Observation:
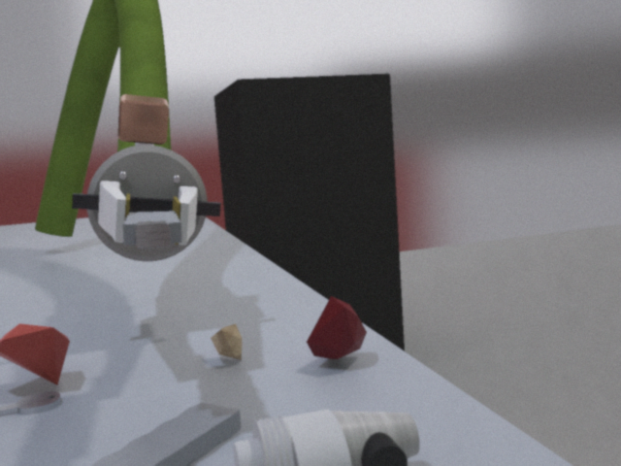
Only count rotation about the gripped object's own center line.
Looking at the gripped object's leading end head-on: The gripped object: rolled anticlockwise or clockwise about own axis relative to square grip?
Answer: Anticlockwise
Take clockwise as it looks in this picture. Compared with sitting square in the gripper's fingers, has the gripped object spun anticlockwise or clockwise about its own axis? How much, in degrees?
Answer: 5 deg anticlockwise
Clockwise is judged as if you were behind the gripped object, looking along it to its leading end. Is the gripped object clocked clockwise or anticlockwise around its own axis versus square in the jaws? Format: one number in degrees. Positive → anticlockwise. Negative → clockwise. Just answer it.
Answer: -5
